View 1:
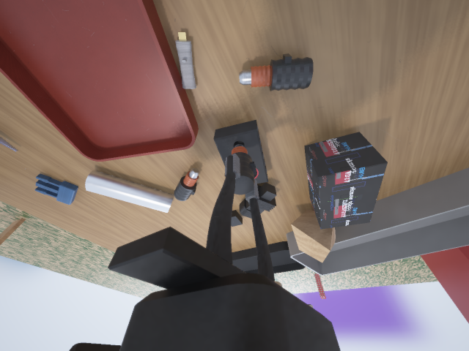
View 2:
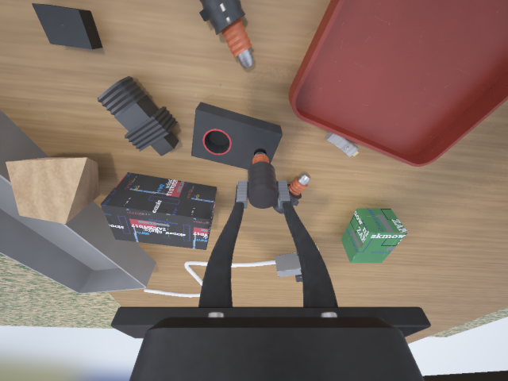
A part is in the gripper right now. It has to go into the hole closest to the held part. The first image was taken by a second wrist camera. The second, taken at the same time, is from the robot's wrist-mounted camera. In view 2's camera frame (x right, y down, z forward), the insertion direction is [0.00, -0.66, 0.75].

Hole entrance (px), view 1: [239, 145]
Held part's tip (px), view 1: [239, 147]
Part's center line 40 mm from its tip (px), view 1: [240, 177]
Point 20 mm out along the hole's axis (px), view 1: [238, 160]
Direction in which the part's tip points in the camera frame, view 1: [0.00, -0.66, 0.75]
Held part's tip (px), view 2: [259, 155]
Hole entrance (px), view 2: [260, 154]
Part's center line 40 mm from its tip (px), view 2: [262, 190]
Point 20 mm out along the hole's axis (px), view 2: [260, 168]
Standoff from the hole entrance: 2.1 mm
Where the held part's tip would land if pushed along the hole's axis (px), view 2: [259, 154]
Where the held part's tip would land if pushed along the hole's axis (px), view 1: [239, 145]
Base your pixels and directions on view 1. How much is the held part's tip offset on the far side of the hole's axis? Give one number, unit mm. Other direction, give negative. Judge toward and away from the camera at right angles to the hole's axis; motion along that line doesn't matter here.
0.2
